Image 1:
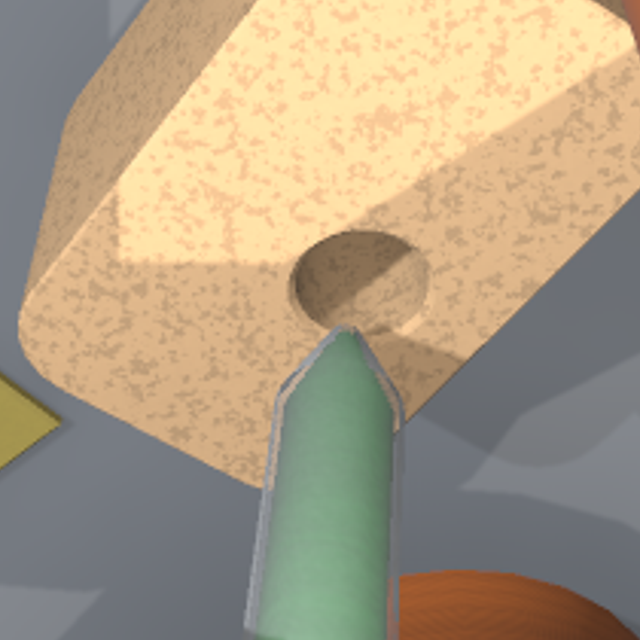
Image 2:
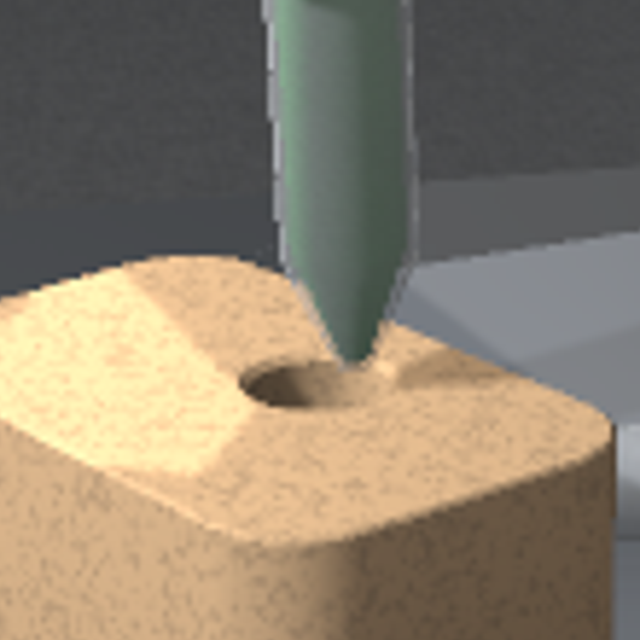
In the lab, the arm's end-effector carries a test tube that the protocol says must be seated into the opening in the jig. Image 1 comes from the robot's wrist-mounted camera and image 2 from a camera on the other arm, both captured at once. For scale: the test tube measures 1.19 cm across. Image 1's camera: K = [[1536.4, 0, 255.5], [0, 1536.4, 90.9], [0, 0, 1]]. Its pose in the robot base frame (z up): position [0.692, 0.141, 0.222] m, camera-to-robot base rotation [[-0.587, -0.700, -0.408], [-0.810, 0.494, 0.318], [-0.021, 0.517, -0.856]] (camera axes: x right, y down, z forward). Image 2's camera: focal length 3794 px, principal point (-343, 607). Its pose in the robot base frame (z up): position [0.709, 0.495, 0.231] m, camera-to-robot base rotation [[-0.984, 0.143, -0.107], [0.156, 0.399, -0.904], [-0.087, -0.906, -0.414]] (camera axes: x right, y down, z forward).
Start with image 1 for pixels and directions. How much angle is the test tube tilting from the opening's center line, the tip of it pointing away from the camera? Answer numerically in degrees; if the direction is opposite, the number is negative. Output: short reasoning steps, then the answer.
If it were straight, the test tube would be seen about 40° from end-on
It's seen about 40° from end-on
Its back end leans 40 - 40 = 0°
Answer: 0
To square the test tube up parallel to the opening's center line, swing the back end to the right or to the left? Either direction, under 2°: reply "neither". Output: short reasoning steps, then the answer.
Tip at (345, 335)
30 mm back along its center line: (325, 575)
If it were straight, that would be at (356, 578)
The difference has a component of 30.7 px to the left
At about 12.42 px/mm, that's 30.7 / 12.42 = 2.5 mm
Its back end leans asin(2.5 / 30) = 5° that way, so its tip points to the right
Answer: right
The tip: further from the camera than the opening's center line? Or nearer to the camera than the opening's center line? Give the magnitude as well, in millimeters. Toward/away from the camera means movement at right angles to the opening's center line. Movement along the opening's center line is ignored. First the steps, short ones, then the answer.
Image 1: tip at (345, 335), opening at (362, 289)
Image 2: tip at (354, 365), opening at (319, 380)
Let g be the gap along the axis, d the offset away from image 1's camera, and s the offset to the right in image 1
s ≈ -1.8 mm
In image 1 it looks 4.3 mm out along the axis: 0.62 g + 0.78 d + 0.01 s = 4.3
In image 2 it looks 1.2 mm out along the axis: 0.93 g - 0.09 d + 0.36 s = 1.2
Solving: g = 2.3 mm, d = 3.7 mm
Answer: 3.7 mm further
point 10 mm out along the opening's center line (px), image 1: (366, 358)
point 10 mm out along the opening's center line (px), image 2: (317, 275)
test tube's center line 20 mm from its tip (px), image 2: (344, 156)
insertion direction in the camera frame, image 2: [0.09, 0.91, 0.41]
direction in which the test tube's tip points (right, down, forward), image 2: [0.13, 0.87, 0.48]
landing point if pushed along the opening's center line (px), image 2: (354, 390)
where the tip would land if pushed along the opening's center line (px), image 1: (345, 319)
